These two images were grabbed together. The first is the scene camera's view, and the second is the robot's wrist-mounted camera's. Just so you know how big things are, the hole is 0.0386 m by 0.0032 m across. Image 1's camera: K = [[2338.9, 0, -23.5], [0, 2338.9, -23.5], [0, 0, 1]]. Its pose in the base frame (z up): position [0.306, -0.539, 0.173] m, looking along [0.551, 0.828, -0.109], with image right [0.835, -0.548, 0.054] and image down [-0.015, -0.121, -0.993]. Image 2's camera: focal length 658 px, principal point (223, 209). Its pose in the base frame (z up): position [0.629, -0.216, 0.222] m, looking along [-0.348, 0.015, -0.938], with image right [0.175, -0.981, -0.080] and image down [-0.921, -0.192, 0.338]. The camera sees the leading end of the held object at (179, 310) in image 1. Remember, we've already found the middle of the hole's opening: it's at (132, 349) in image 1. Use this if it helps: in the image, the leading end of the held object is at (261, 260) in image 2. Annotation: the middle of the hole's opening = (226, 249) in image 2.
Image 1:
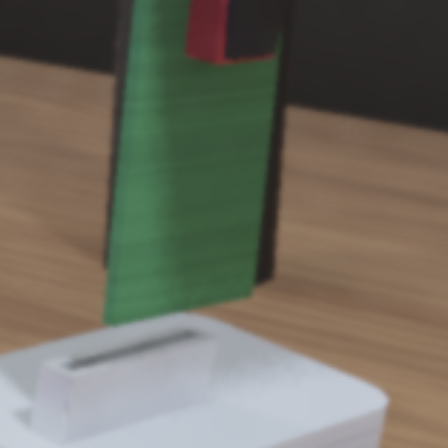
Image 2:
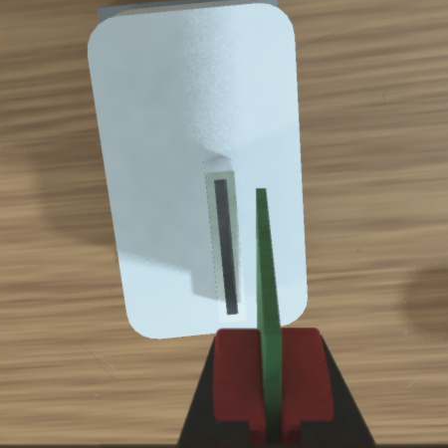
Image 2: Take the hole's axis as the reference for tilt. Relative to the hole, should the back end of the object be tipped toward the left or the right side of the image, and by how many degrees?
Toward the right side, 5 degrees
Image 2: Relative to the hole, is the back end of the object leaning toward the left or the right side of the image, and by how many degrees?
Toward the left side, 5 degrees
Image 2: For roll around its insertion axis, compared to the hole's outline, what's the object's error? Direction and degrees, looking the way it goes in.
Clockwise 4°
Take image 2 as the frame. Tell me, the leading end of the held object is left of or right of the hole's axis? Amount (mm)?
right, 8 mm
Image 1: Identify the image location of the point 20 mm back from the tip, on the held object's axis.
(191, 200)
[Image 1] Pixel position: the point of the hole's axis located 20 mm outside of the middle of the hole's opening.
(151, 243)
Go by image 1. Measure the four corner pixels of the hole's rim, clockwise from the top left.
(57, 364), (189, 329), (203, 335), (71, 371)
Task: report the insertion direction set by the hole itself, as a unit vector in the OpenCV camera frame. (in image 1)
[-0.15, 0.97, 0.20]
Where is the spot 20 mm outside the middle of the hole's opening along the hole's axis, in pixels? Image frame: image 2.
(231, 282)
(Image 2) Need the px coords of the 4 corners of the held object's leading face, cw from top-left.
(255, 188), (266, 188), (266, 327), (256, 327)
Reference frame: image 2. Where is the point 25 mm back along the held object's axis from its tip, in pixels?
(264, 309)
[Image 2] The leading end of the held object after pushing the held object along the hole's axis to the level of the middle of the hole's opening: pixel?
(257, 245)
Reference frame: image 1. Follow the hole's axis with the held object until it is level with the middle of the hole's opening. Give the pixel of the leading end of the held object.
(169, 365)
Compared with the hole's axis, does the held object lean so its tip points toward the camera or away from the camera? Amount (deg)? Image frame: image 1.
toward, 3 degrees
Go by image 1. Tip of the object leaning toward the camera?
Yes
